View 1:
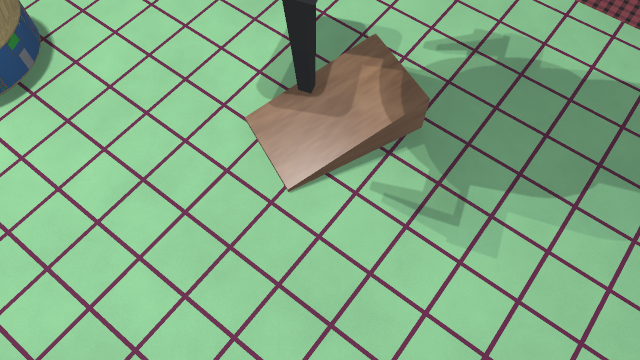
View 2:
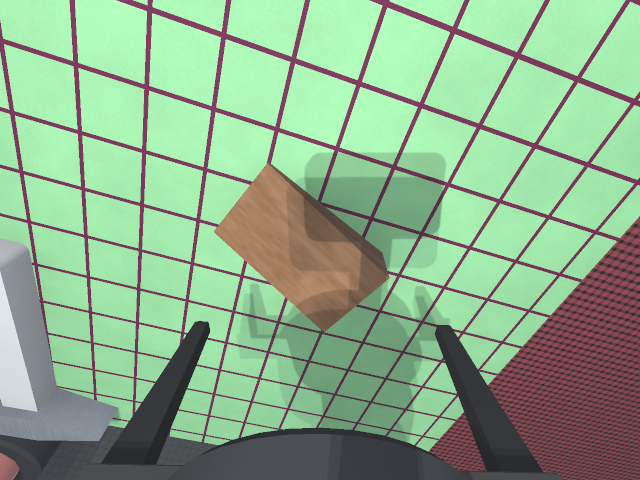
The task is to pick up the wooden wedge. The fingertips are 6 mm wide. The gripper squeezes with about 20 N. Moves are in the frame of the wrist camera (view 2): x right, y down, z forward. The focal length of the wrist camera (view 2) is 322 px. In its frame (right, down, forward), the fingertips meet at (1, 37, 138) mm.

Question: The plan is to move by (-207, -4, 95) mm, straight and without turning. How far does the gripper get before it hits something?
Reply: About 157 mm
